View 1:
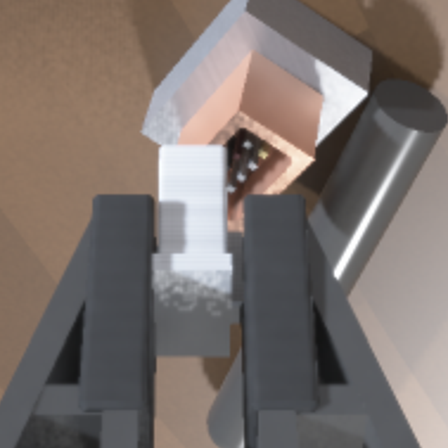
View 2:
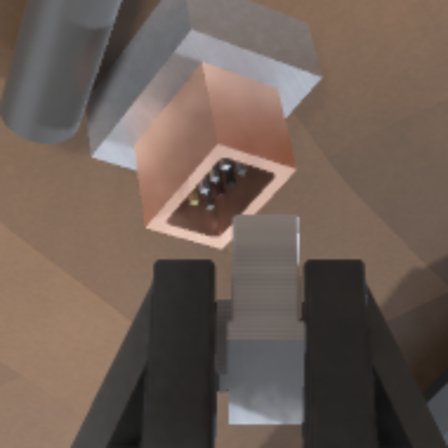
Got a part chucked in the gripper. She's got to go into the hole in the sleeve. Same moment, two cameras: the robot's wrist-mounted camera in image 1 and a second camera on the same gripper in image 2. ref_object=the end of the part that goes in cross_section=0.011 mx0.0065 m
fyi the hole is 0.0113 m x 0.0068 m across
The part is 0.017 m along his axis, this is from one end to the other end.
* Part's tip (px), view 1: (193, 182)
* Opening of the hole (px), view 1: (237, 176)
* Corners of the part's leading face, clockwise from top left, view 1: (159, 143), (226, 143), (224, 220), (161, 220)
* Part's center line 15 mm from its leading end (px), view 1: (192, 298)
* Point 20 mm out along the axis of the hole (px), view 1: (207, 307)
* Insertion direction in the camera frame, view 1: [0.16, -0.60, 0.79]
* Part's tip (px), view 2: (265, 251)
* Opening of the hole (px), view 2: (220, 199)
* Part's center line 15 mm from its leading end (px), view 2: (265, 366)
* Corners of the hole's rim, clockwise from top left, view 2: (222, 156), (278, 174), (218, 238), (163, 223)
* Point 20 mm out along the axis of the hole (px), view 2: (250, 364)
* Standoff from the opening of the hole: 5.2 mm
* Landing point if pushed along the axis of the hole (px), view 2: (257, 211)
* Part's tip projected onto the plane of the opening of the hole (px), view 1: (201, 151)
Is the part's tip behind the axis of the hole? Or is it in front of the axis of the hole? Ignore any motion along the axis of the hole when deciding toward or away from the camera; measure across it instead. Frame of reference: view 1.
In front
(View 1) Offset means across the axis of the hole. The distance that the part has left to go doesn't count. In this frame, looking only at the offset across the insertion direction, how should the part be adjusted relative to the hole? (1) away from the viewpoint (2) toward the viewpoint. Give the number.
1
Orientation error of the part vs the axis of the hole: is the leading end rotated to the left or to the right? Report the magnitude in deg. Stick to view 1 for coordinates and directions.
Left, 10°
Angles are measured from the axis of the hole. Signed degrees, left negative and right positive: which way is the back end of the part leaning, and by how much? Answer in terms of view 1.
+10°
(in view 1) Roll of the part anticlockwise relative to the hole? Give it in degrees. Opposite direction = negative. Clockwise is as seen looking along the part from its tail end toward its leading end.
33
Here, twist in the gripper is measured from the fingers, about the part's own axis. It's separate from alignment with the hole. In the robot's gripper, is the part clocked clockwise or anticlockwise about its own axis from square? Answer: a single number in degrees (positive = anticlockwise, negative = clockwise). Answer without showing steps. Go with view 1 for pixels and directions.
0
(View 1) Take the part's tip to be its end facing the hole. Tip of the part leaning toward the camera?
Yes
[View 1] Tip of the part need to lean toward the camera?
No
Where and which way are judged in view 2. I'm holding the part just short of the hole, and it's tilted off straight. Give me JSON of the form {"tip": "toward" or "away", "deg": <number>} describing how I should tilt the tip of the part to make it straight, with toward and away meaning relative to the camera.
{"tip": "toward", "deg": 8}
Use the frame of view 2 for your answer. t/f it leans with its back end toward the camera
true
